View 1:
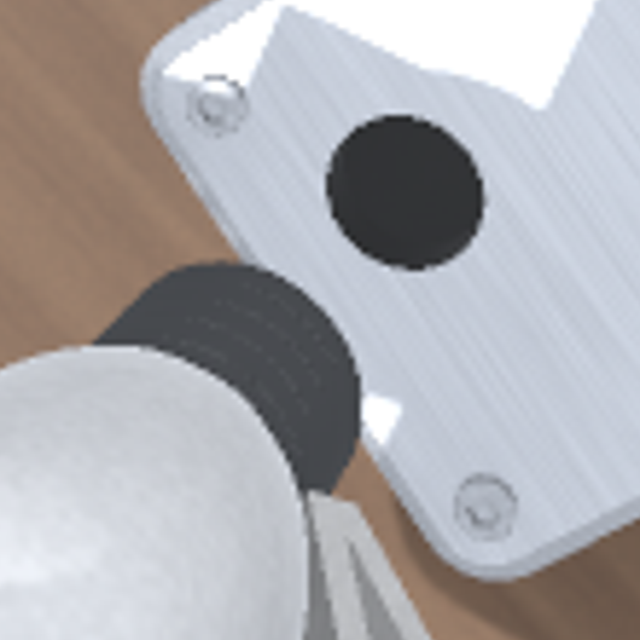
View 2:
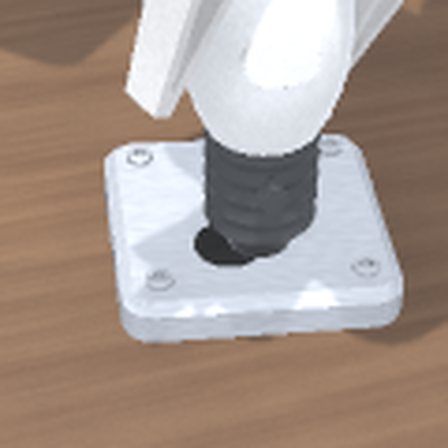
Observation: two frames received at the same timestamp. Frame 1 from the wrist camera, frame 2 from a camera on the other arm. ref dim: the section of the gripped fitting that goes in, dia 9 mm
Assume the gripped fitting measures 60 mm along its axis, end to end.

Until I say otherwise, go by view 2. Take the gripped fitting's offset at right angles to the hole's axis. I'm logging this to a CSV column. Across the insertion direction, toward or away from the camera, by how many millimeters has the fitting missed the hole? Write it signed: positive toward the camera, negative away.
9.6

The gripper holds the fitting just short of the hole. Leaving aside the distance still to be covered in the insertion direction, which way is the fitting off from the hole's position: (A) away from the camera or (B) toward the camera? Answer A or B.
B

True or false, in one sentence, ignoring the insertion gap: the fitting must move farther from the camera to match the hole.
True, it must move farther from the camera.

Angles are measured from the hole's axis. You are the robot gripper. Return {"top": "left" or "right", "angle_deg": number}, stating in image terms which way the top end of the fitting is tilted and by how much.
{"top": "left", "angle_deg": 2}

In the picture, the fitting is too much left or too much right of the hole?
Too much right

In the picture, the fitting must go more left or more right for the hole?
More left

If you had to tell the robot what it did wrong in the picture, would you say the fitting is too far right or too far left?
I'd say it's too far right.
